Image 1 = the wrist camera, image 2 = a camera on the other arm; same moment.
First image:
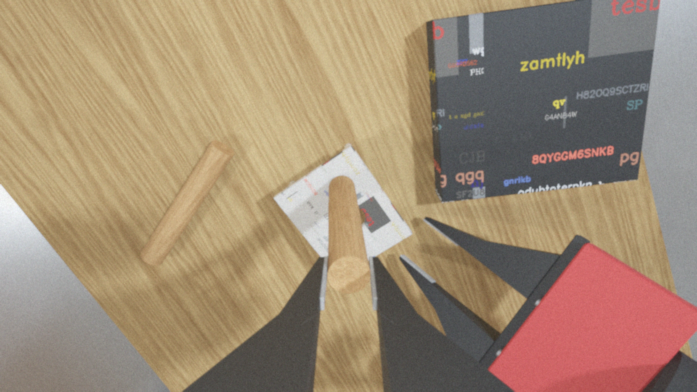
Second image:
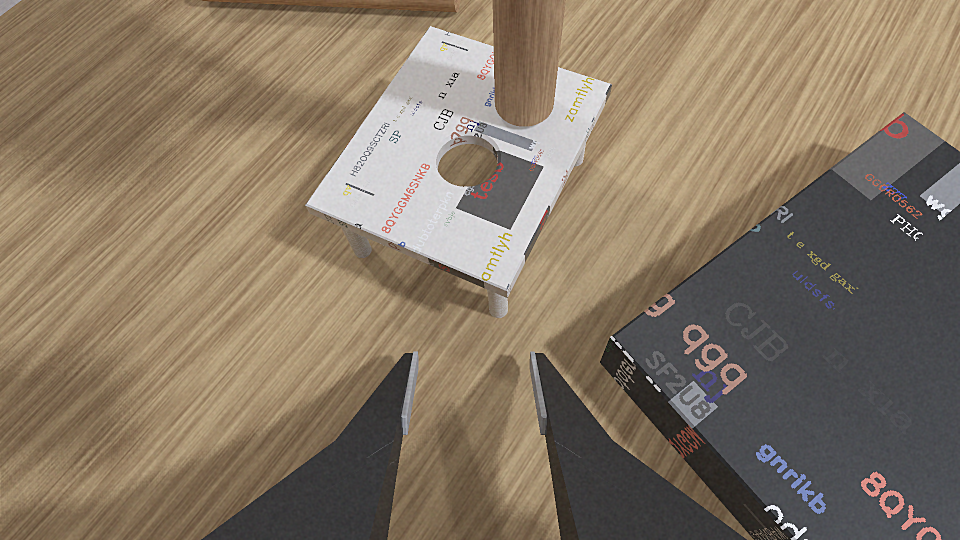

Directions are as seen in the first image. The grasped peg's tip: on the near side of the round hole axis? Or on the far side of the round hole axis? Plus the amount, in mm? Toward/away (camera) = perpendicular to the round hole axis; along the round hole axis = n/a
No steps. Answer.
near side, 20.0 mm

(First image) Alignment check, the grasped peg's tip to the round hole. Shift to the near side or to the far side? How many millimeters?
far side, 20.0 mm

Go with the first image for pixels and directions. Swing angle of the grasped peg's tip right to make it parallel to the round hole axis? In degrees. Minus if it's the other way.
2

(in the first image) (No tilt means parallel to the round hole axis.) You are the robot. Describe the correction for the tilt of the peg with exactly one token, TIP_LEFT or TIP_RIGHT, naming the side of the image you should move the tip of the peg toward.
TIP_RIGHT

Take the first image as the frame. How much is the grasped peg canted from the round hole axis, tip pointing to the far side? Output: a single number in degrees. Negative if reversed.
0
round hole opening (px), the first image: (352, 219)
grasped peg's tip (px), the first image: (341, 188)
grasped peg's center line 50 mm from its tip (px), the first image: (344, 225)
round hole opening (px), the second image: (466, 158)
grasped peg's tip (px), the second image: (524, 102)
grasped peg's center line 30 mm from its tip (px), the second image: (528, 9)
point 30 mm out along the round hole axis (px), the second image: (455, 70)
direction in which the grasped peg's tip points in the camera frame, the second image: [0.04, 0.41, 0.91]
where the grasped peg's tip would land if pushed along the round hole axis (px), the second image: (524, 107)
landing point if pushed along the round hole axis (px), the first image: (341, 186)
